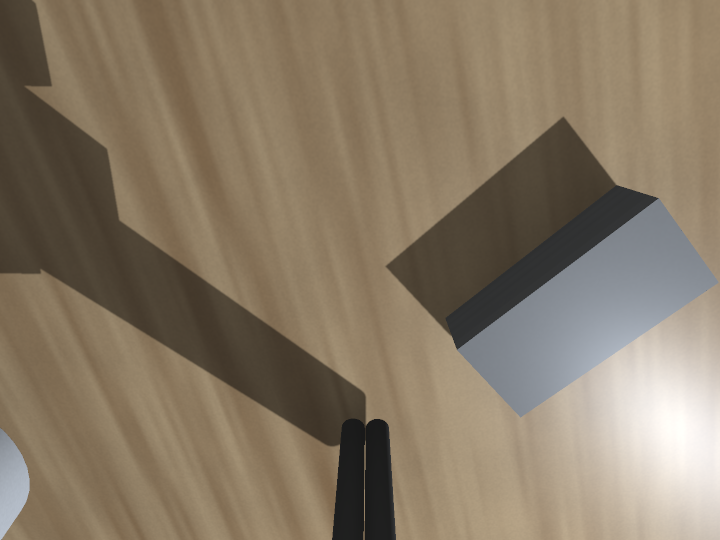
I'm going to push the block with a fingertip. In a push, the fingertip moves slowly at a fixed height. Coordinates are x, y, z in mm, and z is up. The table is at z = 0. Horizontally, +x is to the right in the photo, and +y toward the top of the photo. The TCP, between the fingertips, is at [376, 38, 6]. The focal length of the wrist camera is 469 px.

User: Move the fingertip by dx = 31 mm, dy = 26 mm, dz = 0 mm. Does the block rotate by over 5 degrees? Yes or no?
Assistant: No
